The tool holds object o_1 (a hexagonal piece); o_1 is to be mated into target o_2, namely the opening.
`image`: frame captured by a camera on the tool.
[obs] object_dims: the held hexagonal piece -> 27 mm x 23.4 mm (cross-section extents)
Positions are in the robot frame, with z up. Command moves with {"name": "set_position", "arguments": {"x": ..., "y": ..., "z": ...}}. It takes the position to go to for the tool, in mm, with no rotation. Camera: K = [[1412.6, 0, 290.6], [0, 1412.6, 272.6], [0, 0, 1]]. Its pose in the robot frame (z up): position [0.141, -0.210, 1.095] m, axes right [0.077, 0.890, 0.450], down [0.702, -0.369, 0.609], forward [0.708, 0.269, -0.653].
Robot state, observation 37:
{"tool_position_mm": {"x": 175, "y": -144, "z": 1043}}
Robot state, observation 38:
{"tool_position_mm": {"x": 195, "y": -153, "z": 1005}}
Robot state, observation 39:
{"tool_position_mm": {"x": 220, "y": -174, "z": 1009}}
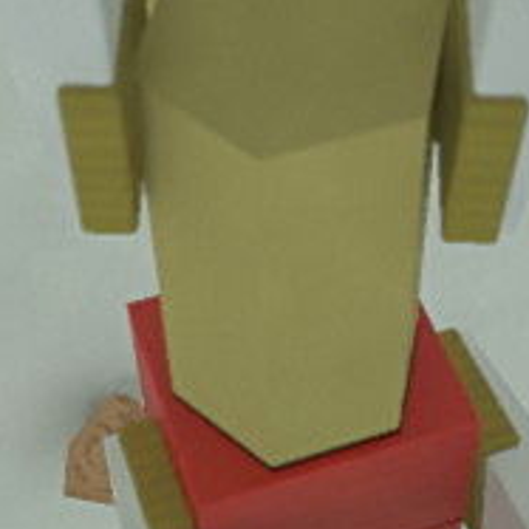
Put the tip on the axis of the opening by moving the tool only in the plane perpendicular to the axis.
{"name": "set_position", "arguments": {"x": 220, "y": -174, "z": 1009}}
